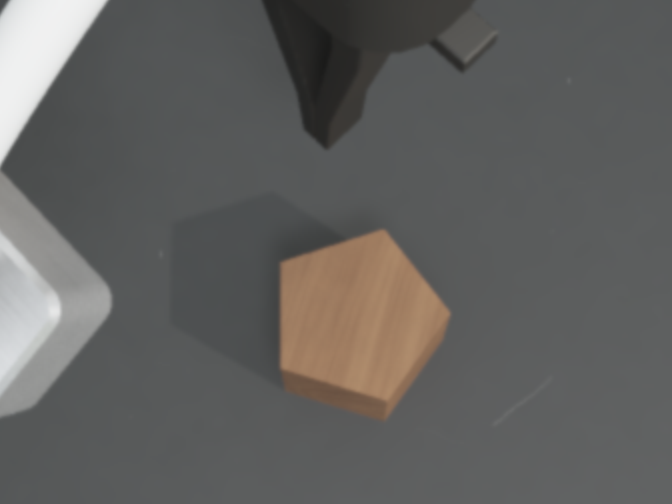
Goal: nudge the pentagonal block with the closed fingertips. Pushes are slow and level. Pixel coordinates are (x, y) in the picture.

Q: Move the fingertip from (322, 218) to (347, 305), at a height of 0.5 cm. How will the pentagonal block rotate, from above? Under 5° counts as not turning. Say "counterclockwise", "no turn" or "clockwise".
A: no turn
